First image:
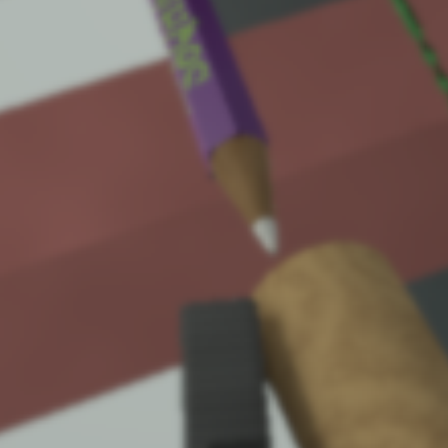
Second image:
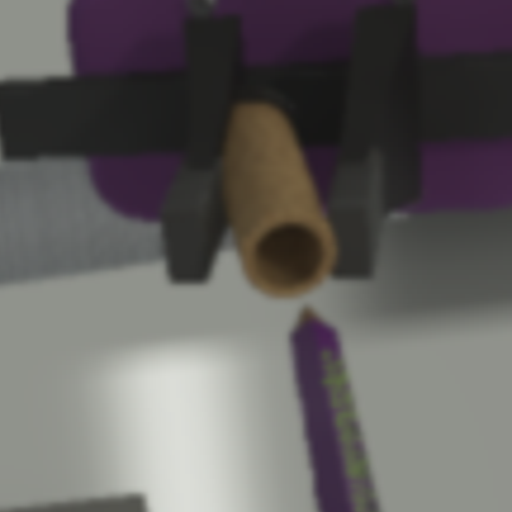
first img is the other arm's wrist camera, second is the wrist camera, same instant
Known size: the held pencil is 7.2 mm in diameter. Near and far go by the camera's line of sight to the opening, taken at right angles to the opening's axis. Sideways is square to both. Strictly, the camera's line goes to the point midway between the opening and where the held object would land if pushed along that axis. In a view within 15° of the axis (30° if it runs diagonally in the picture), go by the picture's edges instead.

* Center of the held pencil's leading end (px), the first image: (273, 251)
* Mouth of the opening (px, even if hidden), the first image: (319, 302)
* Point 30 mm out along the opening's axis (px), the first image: (215, 102)
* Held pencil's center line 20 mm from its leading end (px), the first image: (221, 111)
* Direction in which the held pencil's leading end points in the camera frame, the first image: [0.22, 0.55, -0.81]
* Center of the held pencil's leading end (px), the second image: (305, 304)
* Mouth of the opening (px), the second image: (288, 256)
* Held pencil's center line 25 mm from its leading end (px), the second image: (321, 384)
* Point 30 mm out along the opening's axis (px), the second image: (321, 358)
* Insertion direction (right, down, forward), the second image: [-0.08, -0.58, 0.81]
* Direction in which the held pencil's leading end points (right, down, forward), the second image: [0.00, -0.53, 0.85]
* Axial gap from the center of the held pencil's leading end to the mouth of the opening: 10 mm
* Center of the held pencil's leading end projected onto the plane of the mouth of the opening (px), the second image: (295, 273)
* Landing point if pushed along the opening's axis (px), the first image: (312, 327)
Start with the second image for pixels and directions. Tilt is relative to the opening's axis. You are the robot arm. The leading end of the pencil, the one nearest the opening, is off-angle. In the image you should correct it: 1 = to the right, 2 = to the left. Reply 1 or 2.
2
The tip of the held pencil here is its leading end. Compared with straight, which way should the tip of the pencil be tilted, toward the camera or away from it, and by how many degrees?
Toward the camera, 4.9°
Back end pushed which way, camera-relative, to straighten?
Away from the camera.
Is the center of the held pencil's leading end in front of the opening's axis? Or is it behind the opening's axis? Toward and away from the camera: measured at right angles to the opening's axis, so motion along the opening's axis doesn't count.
Behind
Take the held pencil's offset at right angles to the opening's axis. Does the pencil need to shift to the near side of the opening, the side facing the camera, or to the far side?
near
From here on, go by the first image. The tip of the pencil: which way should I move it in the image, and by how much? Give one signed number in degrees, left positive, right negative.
-4.7°
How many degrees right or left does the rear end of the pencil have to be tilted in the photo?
4.7° left.
